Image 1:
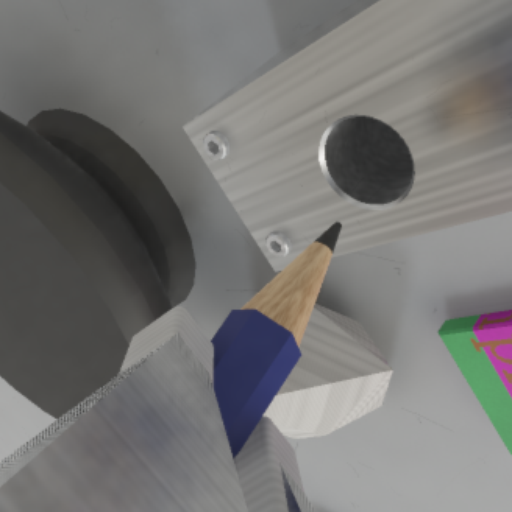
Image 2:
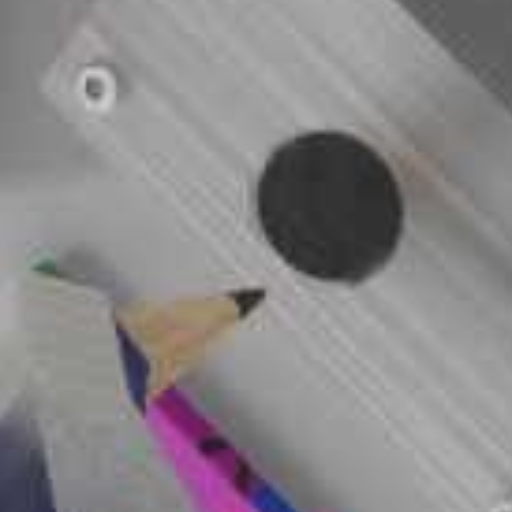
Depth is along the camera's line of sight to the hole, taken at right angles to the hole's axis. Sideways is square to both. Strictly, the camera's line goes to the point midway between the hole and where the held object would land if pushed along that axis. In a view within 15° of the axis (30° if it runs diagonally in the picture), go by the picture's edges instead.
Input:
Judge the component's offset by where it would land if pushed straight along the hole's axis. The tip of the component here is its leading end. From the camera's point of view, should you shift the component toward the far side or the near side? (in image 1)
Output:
The far side

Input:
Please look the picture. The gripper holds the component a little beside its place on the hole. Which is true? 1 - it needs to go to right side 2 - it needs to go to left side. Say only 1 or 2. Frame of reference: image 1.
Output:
2

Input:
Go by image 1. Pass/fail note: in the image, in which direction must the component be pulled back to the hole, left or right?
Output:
Left

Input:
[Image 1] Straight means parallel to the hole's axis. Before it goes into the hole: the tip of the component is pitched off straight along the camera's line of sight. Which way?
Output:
Toward the lens
